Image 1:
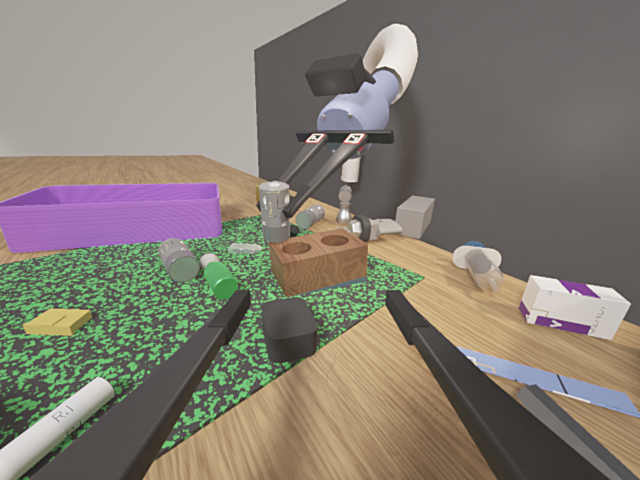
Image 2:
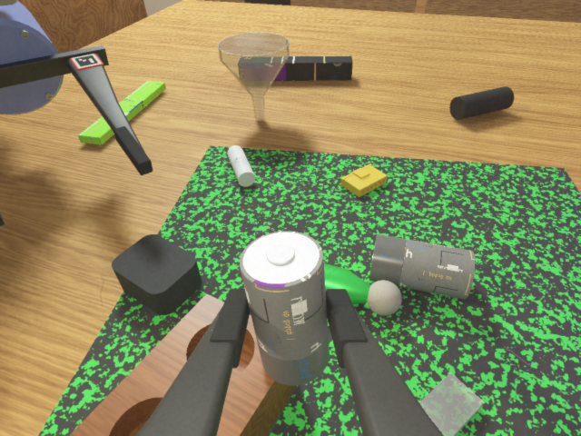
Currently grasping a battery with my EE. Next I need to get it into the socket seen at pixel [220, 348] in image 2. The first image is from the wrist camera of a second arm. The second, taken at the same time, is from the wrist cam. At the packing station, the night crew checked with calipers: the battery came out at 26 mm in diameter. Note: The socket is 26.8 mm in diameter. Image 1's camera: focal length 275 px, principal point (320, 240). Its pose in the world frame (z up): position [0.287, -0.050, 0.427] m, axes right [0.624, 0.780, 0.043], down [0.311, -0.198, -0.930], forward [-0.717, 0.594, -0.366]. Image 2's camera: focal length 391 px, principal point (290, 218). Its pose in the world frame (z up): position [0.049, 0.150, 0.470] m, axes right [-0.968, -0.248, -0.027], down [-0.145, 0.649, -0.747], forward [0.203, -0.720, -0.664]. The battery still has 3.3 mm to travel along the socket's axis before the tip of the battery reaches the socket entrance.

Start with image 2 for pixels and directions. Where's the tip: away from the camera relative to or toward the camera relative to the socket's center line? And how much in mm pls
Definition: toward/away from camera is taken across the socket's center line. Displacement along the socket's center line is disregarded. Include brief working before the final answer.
Image 2: tip at (295, 354), socket at (220, 348)
Image 1: tip at (276, 236), socket at (296, 248)
Let g be the gap along the axis, d the offset away from image 2's camera, and s the offset to the right in image 2
s ≈ 28.6 mm
In image 2 it looks -8.2 mm out along the axis: 0.57 g + 0.81 d - 0.12 s = -8.2
In image 1 it looks 12.8 mm out along the axis: 0.91 g - 0.34 d + 0.25 s = 12.8
Solving: g = 3.2 mm, d = -8.1 mm
Answer: Toward, 8.1 mm
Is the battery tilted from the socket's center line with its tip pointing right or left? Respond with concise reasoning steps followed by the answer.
Tip at (295, 354)
50 mm back along its center line: (281, 256)
If it were straight, that would be at (298, 259)
The difference has a component of 16.7 px left
At about 3.25 px/mm, that's 16.7 / 3.25 = 5.1 mm
Its rear end leans asin(5.1 / 50) = 6° that way, so its tip points right
Answer: Right
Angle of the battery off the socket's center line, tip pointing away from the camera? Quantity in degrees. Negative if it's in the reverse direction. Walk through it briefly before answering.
Tip at (295, 354)
50 mm back along its center line: (281, 256)
If it were straight, that would be at (298, 259)
The difference has a component of 5.4 px away from the camera
At about 2.28 px/mm, that's 5.4 / 2.28 = 2.4 mm
Its rear end leans asin(2.4 / 50) = 3° that way, so its tip points toward the camera
Answer: -3
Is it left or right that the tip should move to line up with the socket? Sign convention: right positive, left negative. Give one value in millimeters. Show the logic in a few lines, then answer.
Tip at (295, 354), socket at (220, 348)
Gap along the axis ≈ 3.3 mm
Pushed straight in, it lands at (295, 359)
Its miss has a component of 73.5 px right
Scale that way ≈ 2.57 px/mm
Offset = 73.5 / 2.57 = 28.6 mm
Answer: -28.6
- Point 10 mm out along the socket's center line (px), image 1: (295, 237)
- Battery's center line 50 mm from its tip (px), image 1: (274, 185)
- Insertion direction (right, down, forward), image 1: [0.03, 0.92, 0.40]
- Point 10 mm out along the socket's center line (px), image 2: (218, 333)
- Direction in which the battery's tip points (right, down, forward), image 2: [0.10, 0.81, 0.58]
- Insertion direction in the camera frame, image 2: [-0.01, 0.79, 0.61]
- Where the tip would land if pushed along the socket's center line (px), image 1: (276, 239)
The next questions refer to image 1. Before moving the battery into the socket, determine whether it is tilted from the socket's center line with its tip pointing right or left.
Left
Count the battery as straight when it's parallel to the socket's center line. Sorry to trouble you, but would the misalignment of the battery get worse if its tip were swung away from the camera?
Yes
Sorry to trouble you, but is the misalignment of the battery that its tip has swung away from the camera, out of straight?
Yes
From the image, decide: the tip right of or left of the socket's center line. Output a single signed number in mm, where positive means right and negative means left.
-17.5
